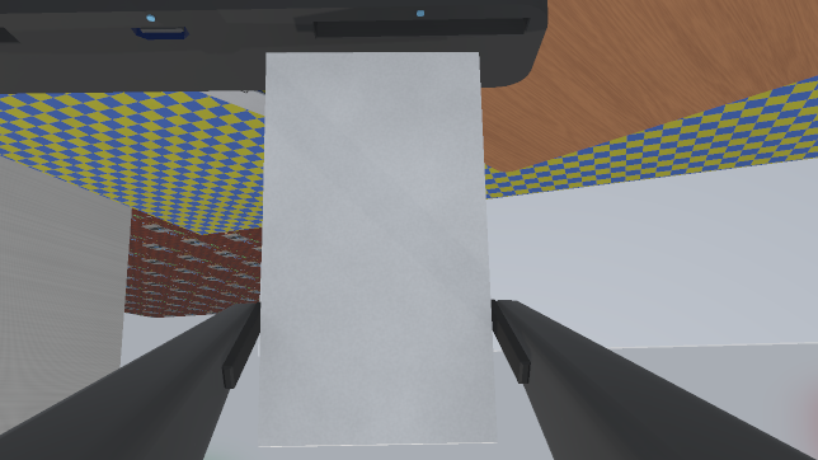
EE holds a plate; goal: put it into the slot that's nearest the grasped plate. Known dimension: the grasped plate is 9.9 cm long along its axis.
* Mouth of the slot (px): (419, 29)
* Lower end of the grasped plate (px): (373, 58)
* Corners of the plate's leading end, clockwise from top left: (266, 51), (478, 51), (475, 64), (270, 65)
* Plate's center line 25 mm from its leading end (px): (374, 147)
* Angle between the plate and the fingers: 58°
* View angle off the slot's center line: 55°
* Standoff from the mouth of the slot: 8 mm
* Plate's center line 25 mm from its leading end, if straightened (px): (372, 149)
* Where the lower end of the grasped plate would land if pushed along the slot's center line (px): (373, 30)
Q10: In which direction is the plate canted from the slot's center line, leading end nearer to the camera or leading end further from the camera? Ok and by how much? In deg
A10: 1° further
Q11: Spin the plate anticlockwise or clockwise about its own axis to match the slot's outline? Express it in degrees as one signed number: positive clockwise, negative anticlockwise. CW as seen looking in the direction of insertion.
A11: -3
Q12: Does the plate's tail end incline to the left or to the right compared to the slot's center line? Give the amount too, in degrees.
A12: 1° right
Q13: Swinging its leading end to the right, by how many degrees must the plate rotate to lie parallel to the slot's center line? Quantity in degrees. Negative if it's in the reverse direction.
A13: 1
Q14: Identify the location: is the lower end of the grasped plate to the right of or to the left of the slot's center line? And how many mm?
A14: 12 mm left
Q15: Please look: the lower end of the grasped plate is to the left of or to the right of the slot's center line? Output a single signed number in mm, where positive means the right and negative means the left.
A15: -12
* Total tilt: 2°
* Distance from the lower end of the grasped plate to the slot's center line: 12 mm
